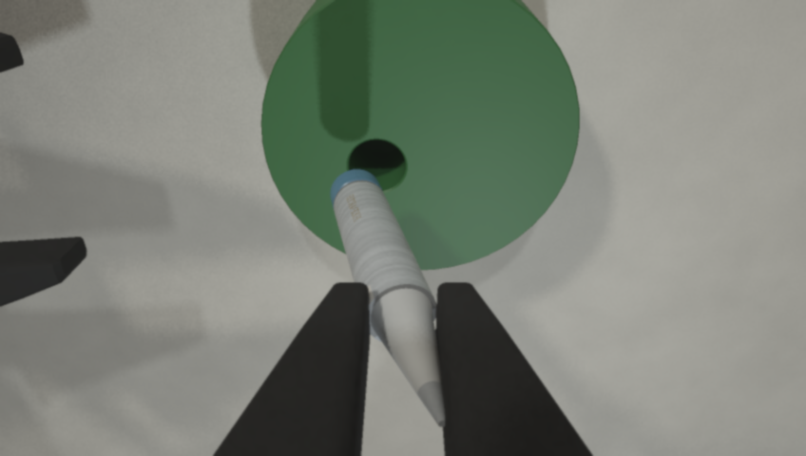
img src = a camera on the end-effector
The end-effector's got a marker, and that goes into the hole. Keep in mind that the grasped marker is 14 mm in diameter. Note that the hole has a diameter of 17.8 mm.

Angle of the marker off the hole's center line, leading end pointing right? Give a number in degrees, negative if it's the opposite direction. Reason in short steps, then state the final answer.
Leading end at (355, 191)
50 mm back along its center line: (392, 291)
If it were straight, that would be at (337, 311)
The difference has a component of 52.5 px right
At about 4.95 px/mm, that's 52.5 / 4.95 = 10.6 mm
Its tail end leans asin(10.6 / 50) = 12° that way, so its leading end points left
Final answer: -12
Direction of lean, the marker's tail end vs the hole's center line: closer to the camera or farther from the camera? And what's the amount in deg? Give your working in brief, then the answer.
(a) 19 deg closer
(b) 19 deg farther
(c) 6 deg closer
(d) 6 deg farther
Leading end at (355, 191)
50 mm back along its center line: (392, 291)
If it were straight, that would be at (337, 311)
The difference has a component of 20.5 px closer to the camera
At about 3.81 px/mm, that's 20.5 / 3.81 = 5.4 mm
Its tail end leans asin(5.4 / 50) = 6° that way, so its leading end points farther from the camera
Final answer: c
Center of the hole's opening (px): (377, 166)
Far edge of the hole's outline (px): (373, 191)
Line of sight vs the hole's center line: 27 deg
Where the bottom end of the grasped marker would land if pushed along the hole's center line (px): (359, 161)
